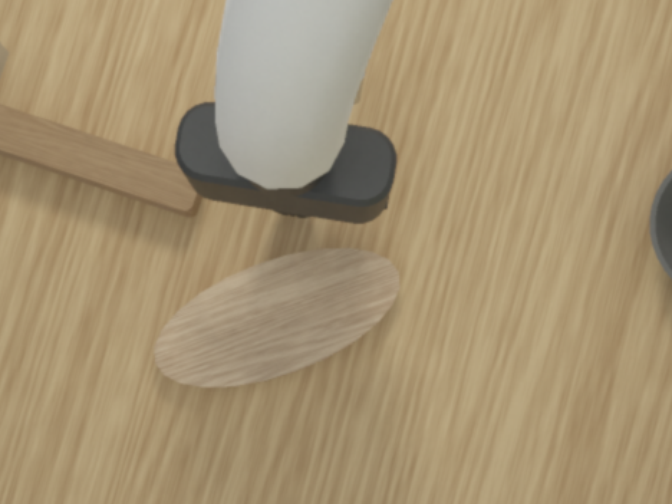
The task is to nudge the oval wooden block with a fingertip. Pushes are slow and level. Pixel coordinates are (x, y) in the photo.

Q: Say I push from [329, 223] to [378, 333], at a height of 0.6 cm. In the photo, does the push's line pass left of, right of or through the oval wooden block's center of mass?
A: Right of it

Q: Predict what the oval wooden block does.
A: It slides, and turns clockwise by about 40° (seen from above).
